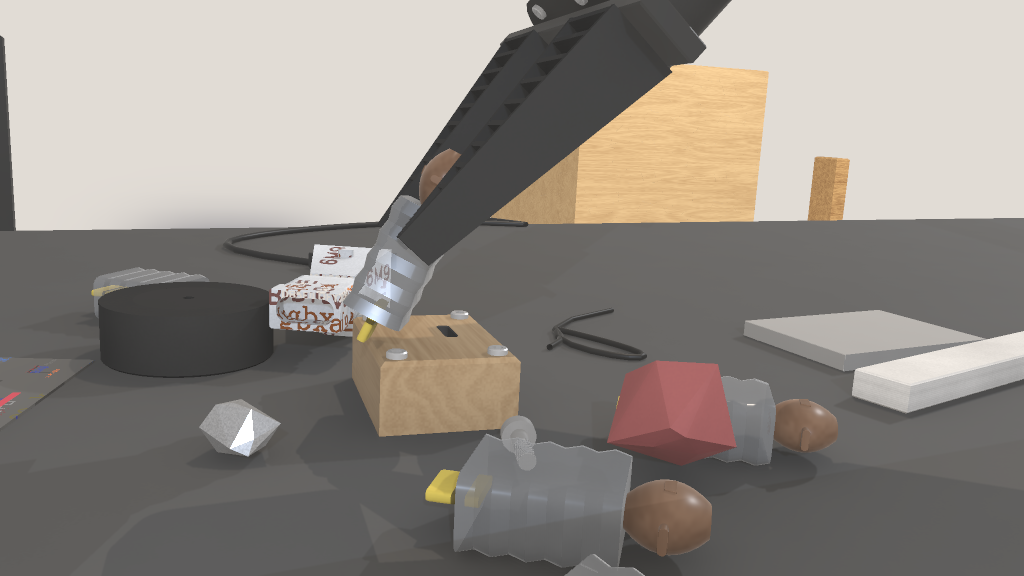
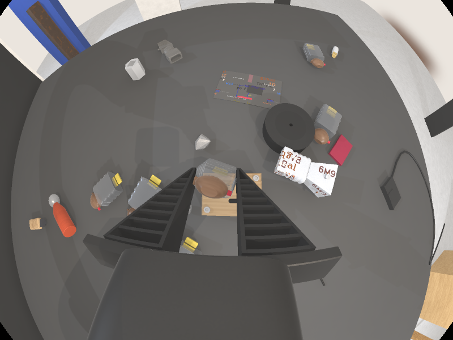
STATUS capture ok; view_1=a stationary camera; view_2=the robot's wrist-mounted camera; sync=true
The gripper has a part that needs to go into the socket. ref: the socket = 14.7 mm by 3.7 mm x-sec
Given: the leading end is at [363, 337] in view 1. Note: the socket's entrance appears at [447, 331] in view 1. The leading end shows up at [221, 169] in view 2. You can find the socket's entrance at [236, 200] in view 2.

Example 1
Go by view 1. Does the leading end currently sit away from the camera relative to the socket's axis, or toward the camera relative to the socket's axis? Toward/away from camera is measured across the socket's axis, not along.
Toward

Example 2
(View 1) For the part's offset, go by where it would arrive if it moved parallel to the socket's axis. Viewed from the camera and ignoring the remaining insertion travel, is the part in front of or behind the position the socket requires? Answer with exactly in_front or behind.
in_front

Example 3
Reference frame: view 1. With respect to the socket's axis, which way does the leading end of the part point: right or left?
Left

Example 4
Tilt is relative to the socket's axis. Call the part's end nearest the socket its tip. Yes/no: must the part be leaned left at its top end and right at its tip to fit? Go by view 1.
yes

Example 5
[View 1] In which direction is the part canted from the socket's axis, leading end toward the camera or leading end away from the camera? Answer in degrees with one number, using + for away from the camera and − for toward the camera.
-2.7

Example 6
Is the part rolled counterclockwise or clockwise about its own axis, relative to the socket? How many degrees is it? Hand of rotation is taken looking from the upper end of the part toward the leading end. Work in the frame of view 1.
19.6° clockwise

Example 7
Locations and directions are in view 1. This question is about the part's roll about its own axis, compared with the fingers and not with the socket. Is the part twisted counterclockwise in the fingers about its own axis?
No

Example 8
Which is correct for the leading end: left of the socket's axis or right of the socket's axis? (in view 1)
Left

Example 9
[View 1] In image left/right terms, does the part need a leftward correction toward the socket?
No

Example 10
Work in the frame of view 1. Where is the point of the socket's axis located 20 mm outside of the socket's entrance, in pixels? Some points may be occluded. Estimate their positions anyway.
[449, 269]

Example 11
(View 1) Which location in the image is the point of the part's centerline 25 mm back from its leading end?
[402, 262]

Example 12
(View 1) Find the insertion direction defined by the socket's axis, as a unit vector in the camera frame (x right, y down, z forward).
[-0.05, 0.98, 0.20]

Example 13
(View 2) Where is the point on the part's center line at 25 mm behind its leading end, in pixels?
[217, 176]

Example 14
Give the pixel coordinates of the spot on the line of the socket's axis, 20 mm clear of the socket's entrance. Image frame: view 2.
[237, 199]

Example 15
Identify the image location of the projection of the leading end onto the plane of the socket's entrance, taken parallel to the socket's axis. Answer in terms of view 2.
[221, 170]

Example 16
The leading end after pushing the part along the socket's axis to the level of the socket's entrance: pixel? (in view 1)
[363, 346]

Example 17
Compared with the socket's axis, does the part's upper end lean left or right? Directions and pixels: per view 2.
Left
